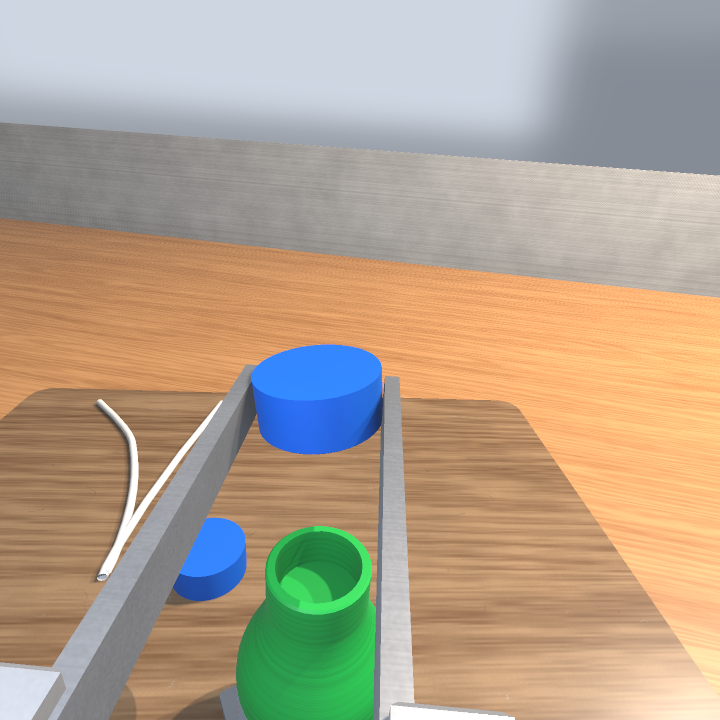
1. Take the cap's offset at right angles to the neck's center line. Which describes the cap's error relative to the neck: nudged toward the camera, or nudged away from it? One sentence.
It's nudged away from the camera.
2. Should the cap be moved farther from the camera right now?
No
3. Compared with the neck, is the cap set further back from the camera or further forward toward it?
Further back
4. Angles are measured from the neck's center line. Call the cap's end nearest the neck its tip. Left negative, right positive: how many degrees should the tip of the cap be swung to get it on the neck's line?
-6°
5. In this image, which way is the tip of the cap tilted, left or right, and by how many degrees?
Right, 6 degrees
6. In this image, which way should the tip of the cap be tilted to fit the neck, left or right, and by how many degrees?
Left, 6 degrees
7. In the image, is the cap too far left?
Yes
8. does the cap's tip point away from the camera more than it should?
no
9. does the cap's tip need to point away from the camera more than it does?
yes
